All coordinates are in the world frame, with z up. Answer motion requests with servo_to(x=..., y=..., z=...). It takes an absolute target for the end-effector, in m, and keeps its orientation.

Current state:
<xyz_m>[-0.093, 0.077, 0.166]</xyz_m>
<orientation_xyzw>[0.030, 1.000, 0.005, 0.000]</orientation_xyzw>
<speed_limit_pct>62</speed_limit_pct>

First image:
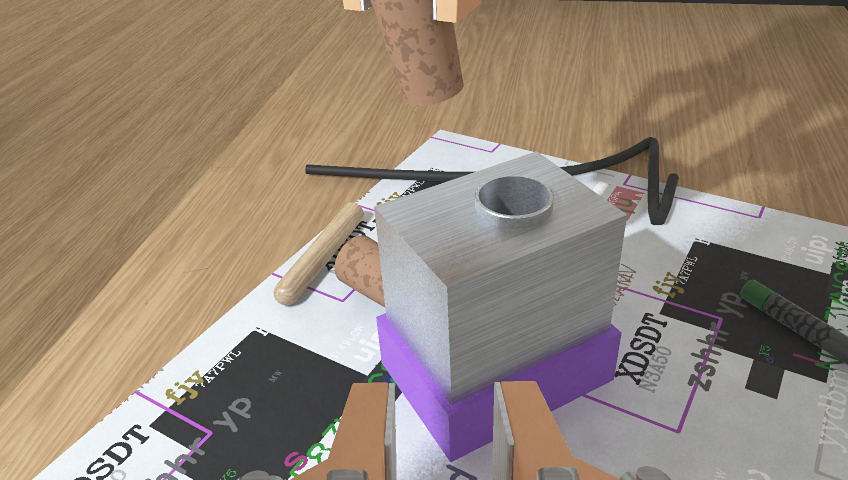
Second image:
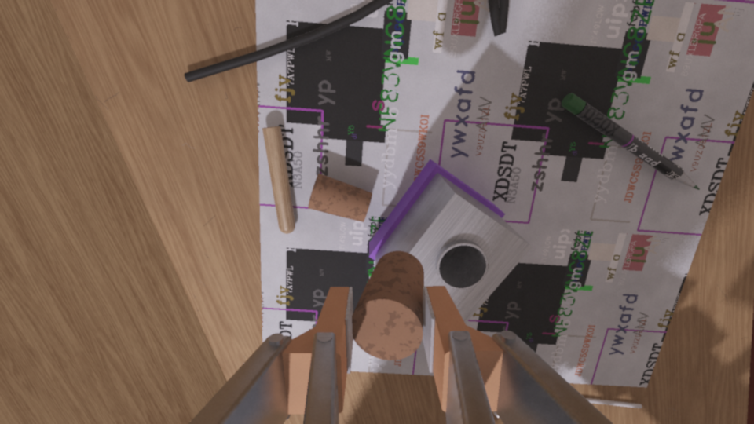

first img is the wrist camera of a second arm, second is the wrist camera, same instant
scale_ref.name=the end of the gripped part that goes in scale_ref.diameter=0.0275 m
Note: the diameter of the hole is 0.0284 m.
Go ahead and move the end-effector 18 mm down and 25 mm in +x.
servo_to(x=-0.068, y=0.077, z=0.148)

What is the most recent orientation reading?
[0.030, 1.000, 0.005, 0.000]

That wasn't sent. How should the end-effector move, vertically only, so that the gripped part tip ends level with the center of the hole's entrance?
servo_to(x=-0.093, y=0.077, z=0.133)
